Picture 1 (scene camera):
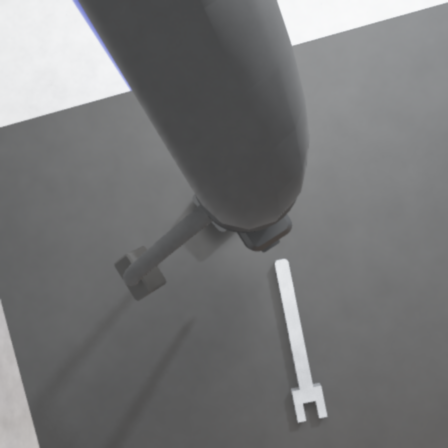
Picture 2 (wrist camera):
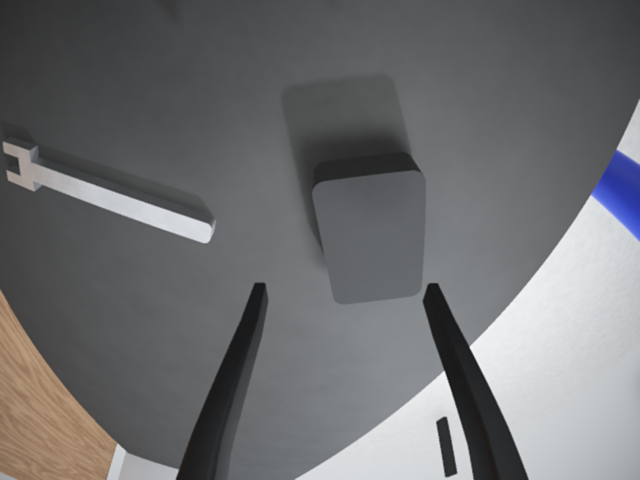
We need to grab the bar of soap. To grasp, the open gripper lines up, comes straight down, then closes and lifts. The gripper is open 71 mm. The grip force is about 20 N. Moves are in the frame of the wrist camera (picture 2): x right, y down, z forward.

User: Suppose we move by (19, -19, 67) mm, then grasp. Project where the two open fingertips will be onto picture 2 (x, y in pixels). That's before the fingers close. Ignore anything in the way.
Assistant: (313, 247) and (419, 248)

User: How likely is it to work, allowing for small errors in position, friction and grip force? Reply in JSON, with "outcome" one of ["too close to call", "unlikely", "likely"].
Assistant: {"outcome": "too close to call"}

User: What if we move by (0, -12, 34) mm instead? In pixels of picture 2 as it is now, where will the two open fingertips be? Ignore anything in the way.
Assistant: (277, 261) and (405, 262)

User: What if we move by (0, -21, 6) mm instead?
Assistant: (268, 245) and (421, 247)

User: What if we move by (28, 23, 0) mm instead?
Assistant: (330, 343) and (474, 337)

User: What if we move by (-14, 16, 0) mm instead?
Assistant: (237, 326) and (393, 328)

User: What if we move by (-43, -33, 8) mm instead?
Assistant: (185, 220) and (330, 220)

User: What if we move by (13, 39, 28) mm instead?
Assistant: (301, 354) and (427, 351)

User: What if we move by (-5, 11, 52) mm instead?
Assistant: (274, 296) and (389, 297)
